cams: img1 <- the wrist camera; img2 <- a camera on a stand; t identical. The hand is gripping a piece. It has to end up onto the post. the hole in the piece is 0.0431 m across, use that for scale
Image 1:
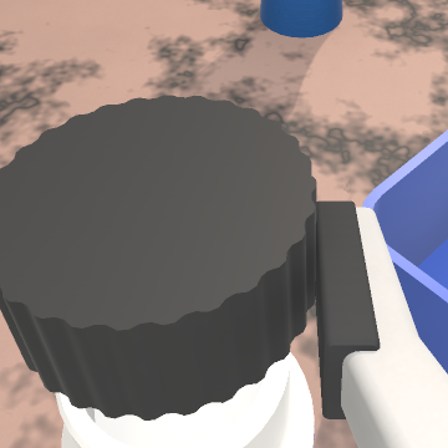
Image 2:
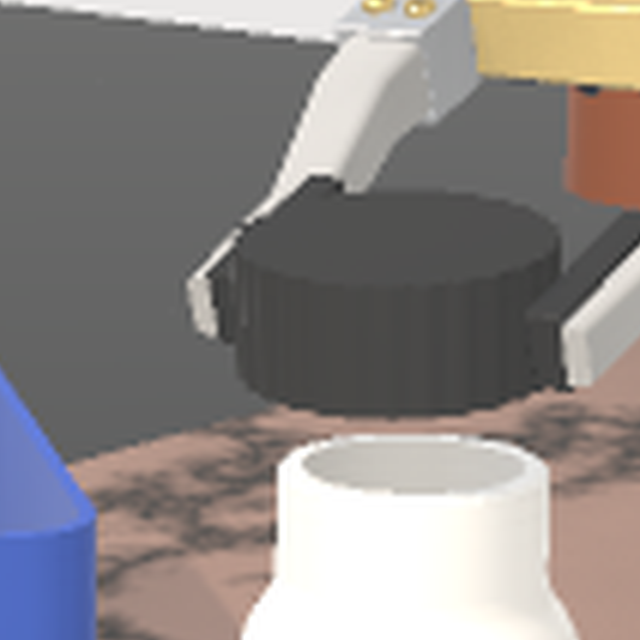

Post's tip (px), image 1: (173, 353)
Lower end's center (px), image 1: (168, 280)
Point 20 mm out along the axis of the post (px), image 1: (158, 289)
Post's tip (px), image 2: (413, 465)
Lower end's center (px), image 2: (397, 366)
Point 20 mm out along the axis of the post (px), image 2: (415, 336)
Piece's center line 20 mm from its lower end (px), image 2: (396, 238)
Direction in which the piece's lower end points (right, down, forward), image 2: [0.05, 0.93, 0.37]
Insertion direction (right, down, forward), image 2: [0.01, 0.96, 0.27]
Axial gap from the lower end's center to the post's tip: 16.3 mm
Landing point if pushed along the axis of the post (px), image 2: (395, 470)
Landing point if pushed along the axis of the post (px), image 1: (179, 331)
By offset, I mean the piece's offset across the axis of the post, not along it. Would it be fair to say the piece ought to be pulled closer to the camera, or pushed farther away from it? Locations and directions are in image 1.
pulled
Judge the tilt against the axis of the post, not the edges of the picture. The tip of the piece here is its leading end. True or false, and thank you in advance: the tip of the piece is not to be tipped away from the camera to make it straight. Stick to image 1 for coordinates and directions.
False
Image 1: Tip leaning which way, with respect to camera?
Toward the camera.
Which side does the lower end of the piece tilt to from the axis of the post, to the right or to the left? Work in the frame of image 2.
Right
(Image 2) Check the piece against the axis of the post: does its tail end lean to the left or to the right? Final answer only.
Left
